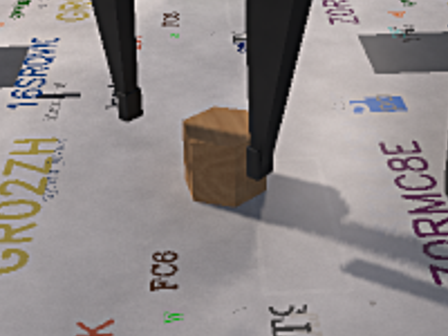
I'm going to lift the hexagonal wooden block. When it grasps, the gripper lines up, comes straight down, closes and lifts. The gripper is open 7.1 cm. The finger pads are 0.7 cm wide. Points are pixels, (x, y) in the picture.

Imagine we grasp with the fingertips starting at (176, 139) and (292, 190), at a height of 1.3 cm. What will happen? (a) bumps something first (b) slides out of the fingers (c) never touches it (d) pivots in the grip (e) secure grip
e
